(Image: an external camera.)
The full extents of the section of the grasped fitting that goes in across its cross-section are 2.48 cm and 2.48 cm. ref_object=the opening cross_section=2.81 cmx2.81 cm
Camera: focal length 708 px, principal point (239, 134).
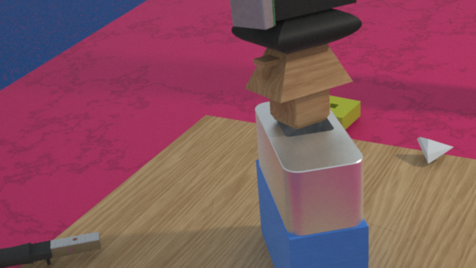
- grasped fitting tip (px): (300, 119)
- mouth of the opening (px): (304, 122)
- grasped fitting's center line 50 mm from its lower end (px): (296, 33)
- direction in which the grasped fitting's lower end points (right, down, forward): [0.07, 0.92, 0.38]
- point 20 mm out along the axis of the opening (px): (302, 90)
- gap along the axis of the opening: 1 mm
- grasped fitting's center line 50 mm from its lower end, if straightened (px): (296, 35)

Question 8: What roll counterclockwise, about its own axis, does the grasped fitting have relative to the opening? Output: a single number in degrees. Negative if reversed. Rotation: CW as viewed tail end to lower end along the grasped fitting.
24

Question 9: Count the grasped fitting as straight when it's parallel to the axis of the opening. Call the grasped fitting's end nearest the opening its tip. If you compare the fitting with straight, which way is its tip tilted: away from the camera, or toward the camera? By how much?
Toward the camera, 5 degrees

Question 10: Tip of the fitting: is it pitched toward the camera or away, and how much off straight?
Toward, 5°
